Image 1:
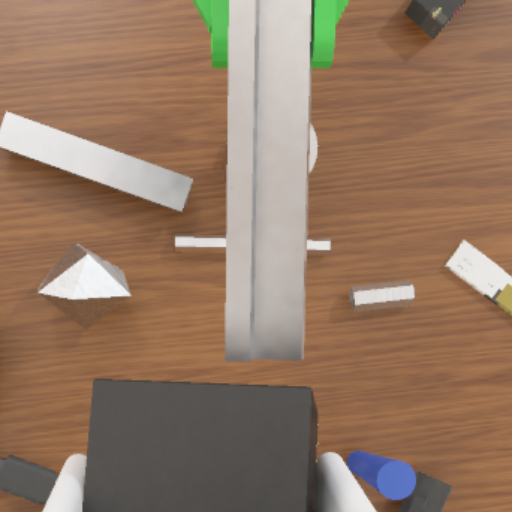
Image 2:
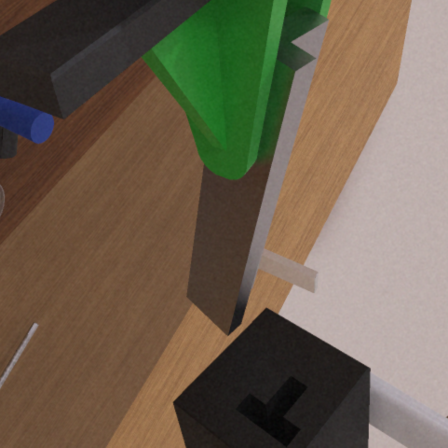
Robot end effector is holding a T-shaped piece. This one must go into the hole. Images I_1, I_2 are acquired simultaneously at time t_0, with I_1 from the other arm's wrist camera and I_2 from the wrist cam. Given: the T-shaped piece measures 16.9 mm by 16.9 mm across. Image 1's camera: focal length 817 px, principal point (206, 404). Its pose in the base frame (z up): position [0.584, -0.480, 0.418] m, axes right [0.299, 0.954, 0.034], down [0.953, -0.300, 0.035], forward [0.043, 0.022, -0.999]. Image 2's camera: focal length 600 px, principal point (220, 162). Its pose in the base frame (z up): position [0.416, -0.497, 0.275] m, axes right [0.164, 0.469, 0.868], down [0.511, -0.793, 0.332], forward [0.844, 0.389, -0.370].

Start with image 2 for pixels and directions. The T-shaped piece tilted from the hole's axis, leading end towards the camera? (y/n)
No

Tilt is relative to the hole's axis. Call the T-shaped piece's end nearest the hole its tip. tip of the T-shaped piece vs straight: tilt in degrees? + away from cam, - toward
+14°

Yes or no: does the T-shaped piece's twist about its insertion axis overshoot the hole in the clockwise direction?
Yes

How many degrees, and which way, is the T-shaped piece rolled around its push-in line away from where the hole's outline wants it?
2° clockwise.

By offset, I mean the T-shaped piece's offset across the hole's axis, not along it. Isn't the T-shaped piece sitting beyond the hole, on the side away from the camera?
Yes

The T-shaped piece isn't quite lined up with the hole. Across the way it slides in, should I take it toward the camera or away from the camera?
toward

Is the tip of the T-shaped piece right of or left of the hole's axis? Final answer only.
Left

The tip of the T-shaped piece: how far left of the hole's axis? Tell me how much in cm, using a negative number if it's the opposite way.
+1.05
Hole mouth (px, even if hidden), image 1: (195, 392)
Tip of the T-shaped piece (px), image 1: (266, 358)
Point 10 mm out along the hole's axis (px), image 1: (198, 344)
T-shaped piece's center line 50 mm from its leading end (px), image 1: (271, 138)
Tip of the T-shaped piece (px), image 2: (226, 298)
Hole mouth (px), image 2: (280, 403)
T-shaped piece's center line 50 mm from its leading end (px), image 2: (251, 190)
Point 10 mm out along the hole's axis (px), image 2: (277, 381)
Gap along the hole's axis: 1.32 cm
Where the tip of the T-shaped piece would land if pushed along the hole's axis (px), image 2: (231, 327)
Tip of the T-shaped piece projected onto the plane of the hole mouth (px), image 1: (263, 413)

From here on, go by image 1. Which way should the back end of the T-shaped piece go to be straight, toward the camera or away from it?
Away from the camera, by 18°.

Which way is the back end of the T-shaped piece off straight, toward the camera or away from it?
Toward the camera, by 18°.
